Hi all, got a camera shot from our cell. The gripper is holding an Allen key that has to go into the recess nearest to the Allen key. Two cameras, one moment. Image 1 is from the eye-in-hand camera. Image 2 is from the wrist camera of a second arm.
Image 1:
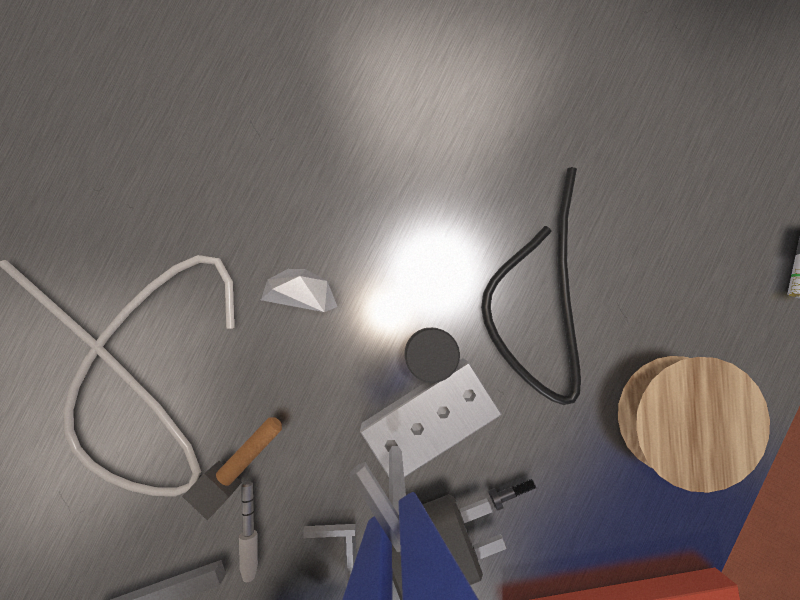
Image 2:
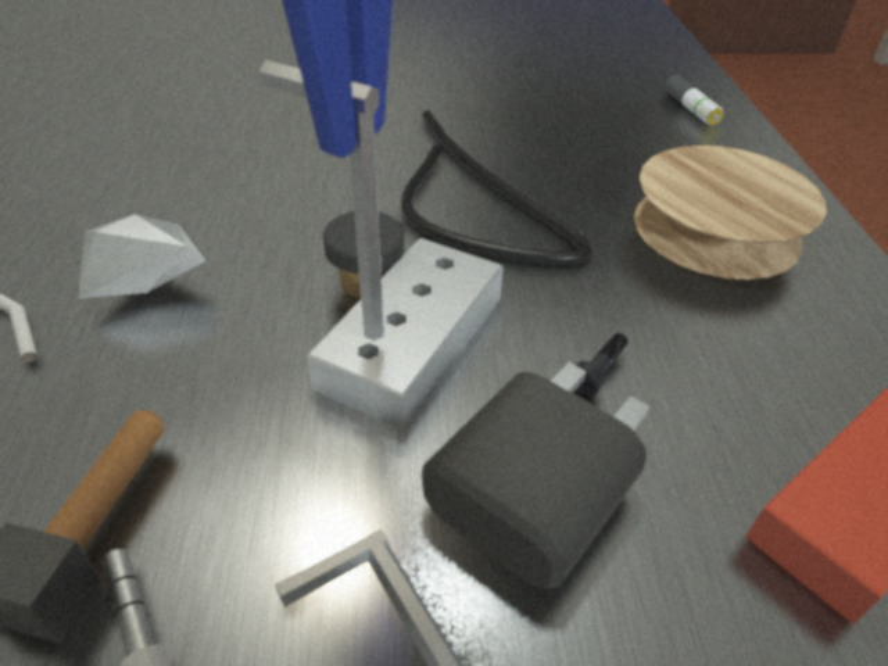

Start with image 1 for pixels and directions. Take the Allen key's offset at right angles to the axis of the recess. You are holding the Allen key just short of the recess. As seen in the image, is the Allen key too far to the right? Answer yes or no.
Yes

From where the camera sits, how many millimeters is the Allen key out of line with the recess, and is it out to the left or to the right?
2.2 mm, to the right
